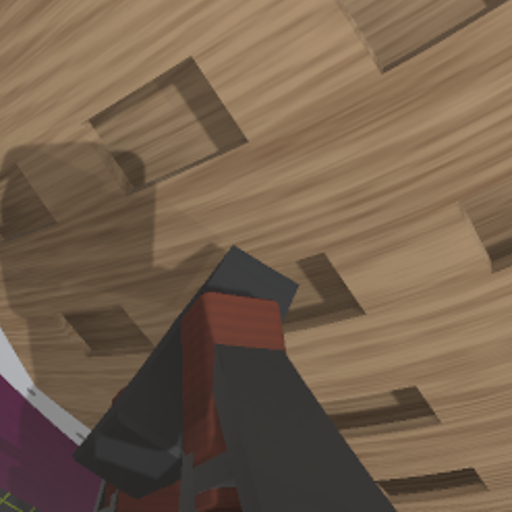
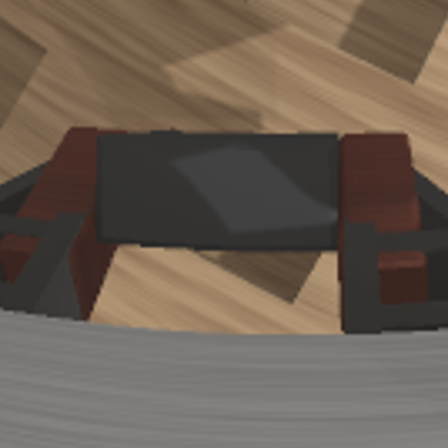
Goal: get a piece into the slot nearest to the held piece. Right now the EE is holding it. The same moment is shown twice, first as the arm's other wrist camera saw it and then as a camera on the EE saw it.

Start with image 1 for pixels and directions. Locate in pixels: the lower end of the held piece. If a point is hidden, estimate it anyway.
x=233, y=302
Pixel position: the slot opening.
x=276, y=303
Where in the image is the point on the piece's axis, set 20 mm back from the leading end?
x=181, y=387
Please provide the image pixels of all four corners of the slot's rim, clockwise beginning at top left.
x=195, y=288, x=323, y=252, x=366, y=314, x=238, y=341
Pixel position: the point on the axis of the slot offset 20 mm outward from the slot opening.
x=237, y=381
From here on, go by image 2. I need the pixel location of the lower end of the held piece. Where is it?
x=250, y=173
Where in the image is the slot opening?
x=230, y=217
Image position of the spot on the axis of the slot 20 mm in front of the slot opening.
x=209, y=235
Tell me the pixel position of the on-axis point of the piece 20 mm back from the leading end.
x=232, y=184
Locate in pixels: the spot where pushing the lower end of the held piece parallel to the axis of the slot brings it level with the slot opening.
x=257, y=168
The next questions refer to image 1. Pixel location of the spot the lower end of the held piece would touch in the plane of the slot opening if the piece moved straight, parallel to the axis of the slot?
x=251, y=270
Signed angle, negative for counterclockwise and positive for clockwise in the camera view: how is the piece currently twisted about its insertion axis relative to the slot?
-29°
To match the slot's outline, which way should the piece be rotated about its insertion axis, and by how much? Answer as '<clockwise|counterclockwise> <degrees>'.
clockwise 29
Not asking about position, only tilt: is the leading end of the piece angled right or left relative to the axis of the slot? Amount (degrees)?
0°
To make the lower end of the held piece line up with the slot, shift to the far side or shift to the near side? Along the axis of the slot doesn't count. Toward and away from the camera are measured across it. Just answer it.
Far side
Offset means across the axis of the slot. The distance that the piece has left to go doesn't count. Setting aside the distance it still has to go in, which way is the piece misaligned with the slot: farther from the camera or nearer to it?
Nearer
